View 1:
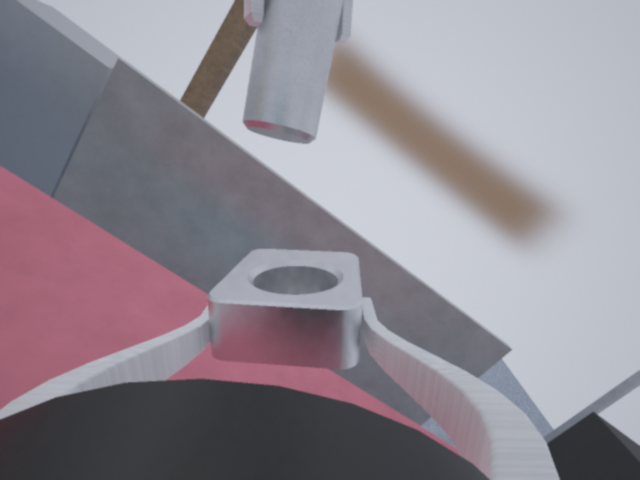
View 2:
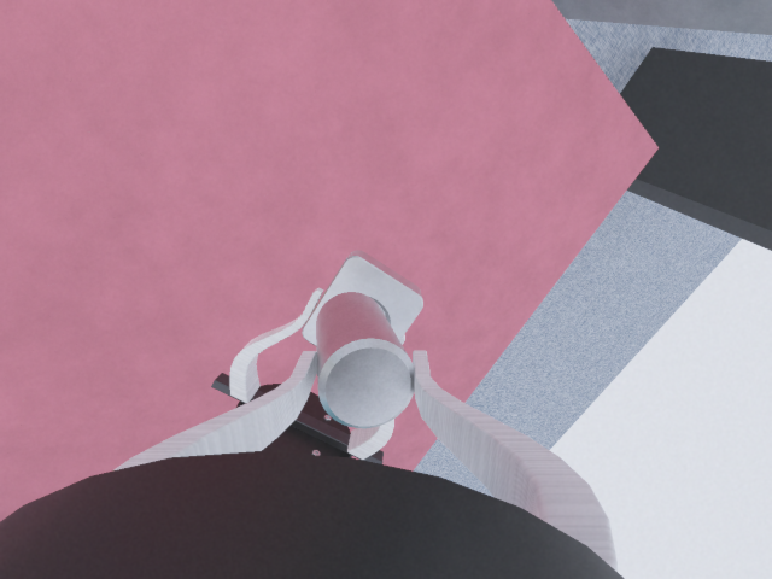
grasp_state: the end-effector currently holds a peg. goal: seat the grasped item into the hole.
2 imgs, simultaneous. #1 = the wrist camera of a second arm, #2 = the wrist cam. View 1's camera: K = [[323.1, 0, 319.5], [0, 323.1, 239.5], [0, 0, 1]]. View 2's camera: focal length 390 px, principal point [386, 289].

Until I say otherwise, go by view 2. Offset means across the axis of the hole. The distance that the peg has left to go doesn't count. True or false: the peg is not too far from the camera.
True
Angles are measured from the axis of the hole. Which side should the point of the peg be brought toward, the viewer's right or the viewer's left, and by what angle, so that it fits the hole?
The viewer's right, 11.4°
